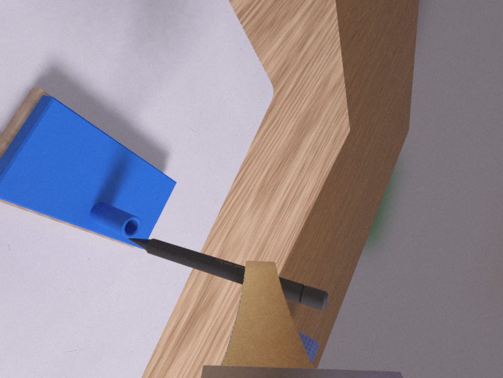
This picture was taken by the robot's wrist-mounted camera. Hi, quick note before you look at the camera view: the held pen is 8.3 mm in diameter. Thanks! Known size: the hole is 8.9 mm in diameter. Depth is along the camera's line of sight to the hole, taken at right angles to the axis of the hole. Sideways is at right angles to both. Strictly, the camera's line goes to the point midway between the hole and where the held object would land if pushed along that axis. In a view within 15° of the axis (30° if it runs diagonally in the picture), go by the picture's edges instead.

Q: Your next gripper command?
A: Tilt the held pen's back end 6° toward the bottom of the picture and 7° nearer to the camera, pivoting on its leading end. Shift the held pen 6 mm toward the top of the picture and 4 mm further from the camera. Then slide it straight in.
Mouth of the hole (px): [132, 227]
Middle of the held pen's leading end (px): [128, 238]
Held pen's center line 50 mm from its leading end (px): [205, 263]
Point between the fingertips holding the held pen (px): [259, 277]
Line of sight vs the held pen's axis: 50°
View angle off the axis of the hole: 42°
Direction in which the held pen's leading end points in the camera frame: [-0.91, -0.18, 0.38]

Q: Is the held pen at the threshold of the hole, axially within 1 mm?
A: No
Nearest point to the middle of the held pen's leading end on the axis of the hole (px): [139, 230]
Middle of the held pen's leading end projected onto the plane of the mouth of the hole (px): [121, 235]
